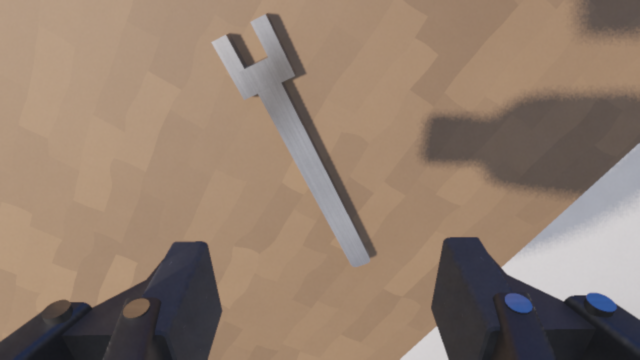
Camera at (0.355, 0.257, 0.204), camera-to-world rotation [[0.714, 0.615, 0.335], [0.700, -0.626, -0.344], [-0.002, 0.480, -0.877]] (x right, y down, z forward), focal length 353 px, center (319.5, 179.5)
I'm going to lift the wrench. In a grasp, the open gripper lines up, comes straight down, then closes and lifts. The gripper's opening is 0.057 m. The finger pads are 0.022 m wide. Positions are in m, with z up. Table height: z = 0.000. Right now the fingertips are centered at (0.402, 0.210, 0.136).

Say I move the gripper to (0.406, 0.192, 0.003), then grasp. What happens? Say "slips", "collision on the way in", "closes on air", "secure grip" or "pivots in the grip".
secure grip

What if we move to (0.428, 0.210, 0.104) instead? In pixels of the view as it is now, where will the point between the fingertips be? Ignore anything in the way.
(375, 251)

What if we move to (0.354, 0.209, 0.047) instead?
(242, 73)

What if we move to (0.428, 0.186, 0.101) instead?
(328, 281)
